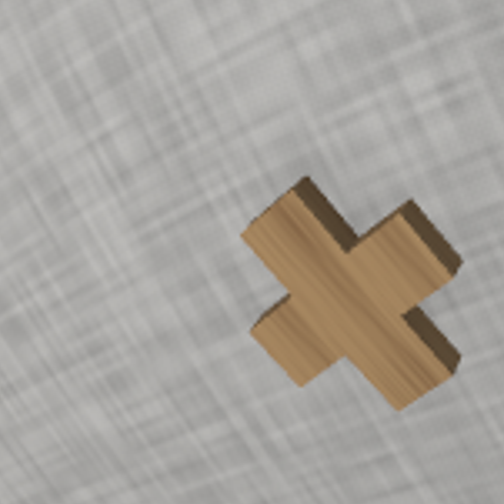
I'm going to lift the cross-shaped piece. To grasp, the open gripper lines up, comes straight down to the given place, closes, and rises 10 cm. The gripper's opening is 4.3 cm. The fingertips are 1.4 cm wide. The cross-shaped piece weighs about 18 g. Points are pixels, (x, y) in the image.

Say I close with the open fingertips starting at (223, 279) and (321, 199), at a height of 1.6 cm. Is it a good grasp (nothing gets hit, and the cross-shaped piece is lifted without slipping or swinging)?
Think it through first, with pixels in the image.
Way in: clear.
Between the pads: nothing. They close 0.5 cm short of it.
Answer: No
